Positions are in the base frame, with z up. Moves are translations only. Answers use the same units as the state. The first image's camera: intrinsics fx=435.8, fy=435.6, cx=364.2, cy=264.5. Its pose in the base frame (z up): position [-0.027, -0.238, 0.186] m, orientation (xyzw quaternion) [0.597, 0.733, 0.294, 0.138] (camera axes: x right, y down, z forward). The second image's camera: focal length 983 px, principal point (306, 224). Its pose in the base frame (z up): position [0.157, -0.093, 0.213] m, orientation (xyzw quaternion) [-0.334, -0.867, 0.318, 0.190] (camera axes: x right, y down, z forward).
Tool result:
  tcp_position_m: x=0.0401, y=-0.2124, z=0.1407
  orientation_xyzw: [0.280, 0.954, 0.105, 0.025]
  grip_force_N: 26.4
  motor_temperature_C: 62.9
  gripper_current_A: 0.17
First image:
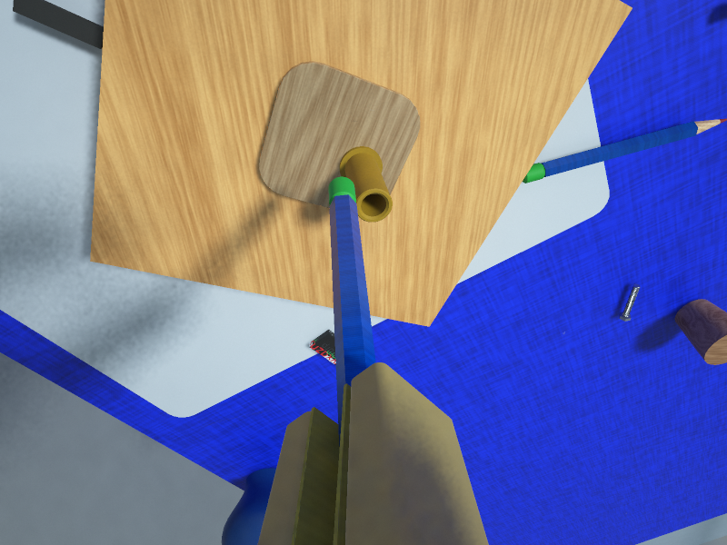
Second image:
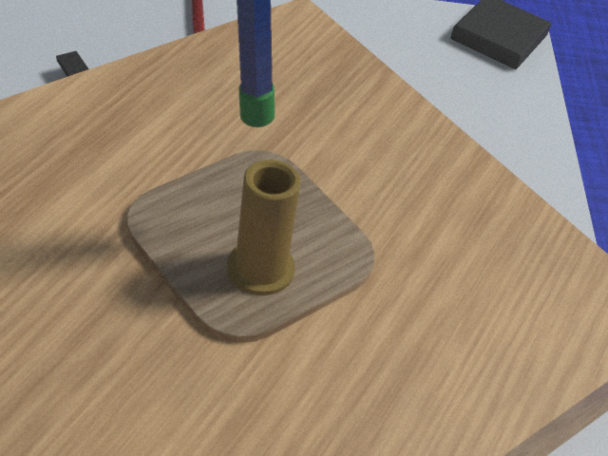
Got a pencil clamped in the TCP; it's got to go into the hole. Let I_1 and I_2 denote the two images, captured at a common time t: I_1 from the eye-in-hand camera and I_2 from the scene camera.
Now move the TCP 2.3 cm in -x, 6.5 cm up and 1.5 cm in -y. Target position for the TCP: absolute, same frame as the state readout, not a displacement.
x=0.0171, y=-0.2274, z=0.2057

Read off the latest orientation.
[0.280, 0.954, 0.105, 0.025]

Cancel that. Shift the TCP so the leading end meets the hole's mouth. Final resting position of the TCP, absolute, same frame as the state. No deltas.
x=0.0475, y=-0.1990, z=0.1363
